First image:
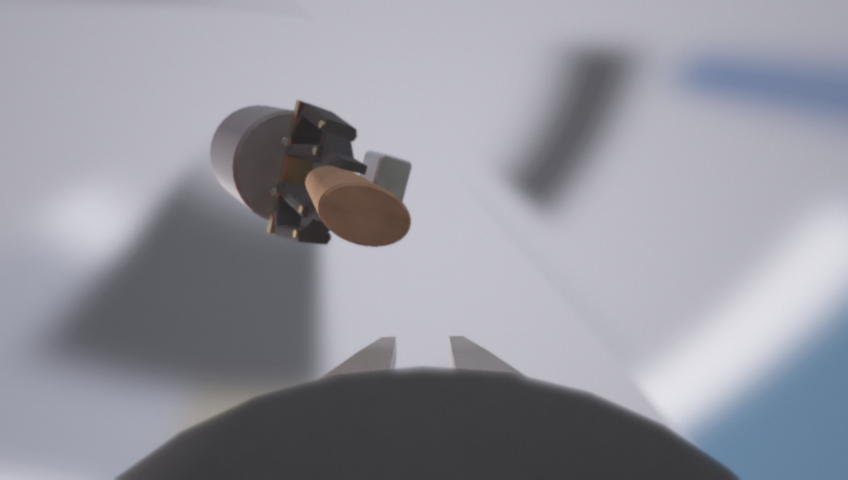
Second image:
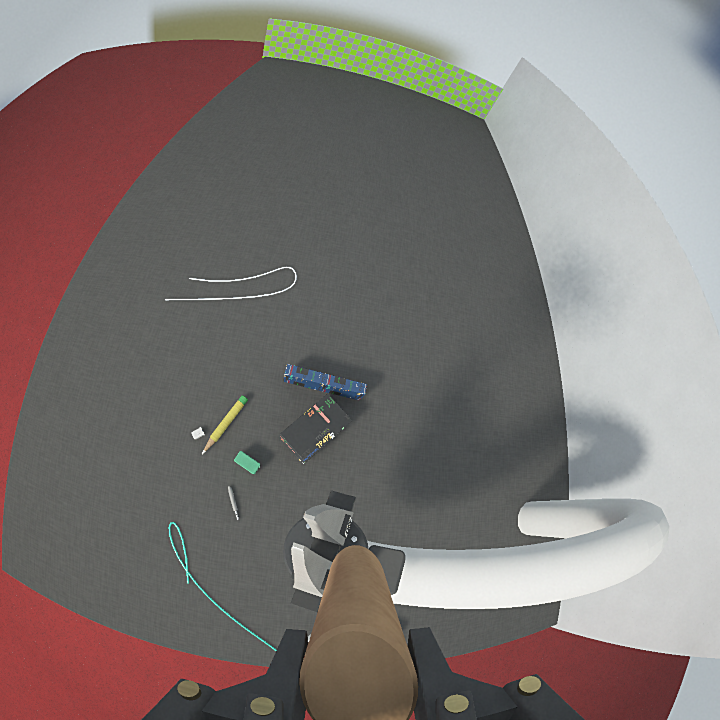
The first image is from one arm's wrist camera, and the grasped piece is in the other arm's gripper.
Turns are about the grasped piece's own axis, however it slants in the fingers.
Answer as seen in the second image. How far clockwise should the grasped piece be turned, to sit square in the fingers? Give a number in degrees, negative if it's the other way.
3
